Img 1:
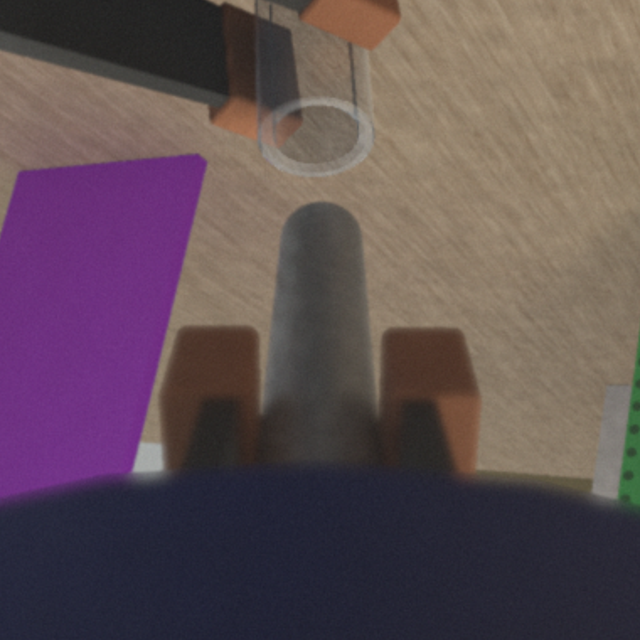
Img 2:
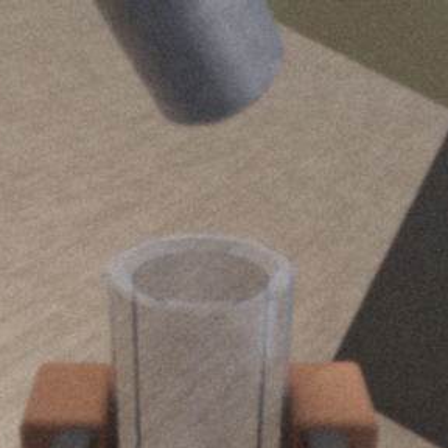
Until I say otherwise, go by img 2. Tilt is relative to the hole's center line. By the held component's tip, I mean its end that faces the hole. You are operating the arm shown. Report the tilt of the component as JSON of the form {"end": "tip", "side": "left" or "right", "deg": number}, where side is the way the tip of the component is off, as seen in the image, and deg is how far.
{"end": "tip", "side": "right", "deg": 25}

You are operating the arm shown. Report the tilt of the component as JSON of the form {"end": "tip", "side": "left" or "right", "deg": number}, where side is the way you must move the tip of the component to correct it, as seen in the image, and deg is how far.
{"end": "tip", "side": "left", "deg": 25}

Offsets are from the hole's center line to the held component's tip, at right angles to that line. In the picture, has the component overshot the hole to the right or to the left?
It has overshot to the right.

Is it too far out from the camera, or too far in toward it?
Too far out from the camera, 1.6 mm.

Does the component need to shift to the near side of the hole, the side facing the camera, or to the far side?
near

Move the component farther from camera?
No

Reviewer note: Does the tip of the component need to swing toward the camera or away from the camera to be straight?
The tip needs to swing 24° toward the camera.

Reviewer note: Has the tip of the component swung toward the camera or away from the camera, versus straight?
The tip has swung 24° away from the camera.
